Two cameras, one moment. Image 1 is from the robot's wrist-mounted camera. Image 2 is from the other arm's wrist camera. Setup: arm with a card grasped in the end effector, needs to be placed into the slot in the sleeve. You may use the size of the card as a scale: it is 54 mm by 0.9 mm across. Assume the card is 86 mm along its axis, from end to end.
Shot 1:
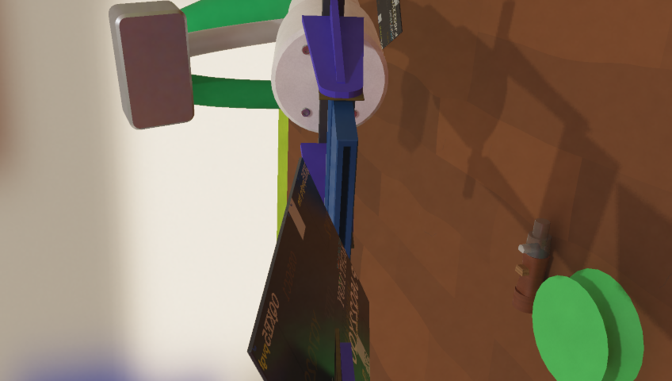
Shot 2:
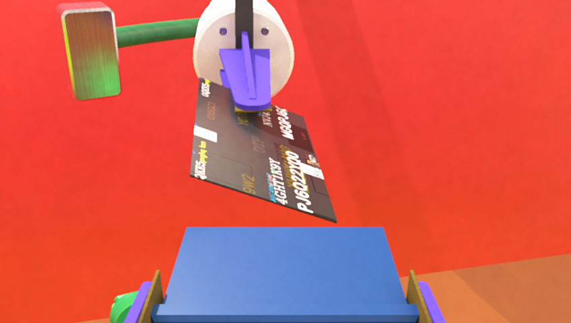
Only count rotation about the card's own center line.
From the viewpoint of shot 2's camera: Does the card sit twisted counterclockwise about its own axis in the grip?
no
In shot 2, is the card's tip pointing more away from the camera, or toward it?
toward
